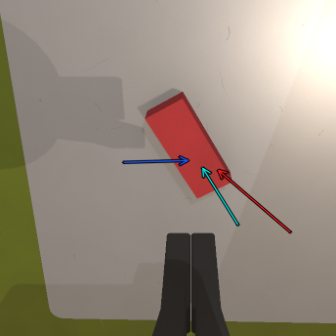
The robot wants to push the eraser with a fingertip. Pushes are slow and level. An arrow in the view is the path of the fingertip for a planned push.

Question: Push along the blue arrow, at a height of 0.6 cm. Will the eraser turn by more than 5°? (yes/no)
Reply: yes
